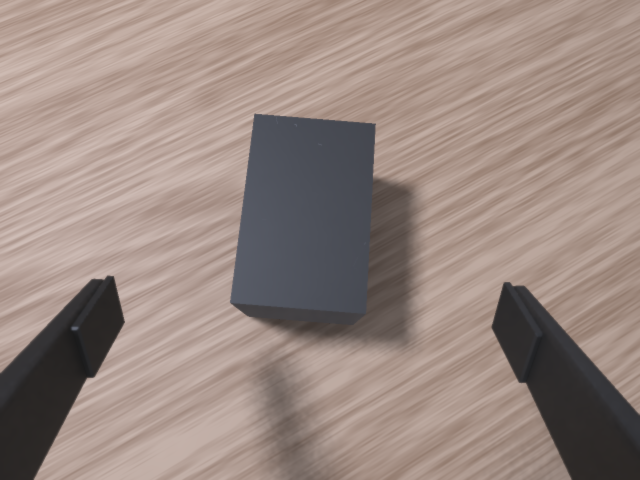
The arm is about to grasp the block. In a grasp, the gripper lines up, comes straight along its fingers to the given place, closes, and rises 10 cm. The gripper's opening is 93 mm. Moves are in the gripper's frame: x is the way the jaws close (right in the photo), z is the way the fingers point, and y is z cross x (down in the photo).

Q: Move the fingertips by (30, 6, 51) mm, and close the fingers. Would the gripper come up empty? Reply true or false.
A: true

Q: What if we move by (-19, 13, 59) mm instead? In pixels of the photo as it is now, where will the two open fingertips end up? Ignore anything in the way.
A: (135, 230) and (385, 235)
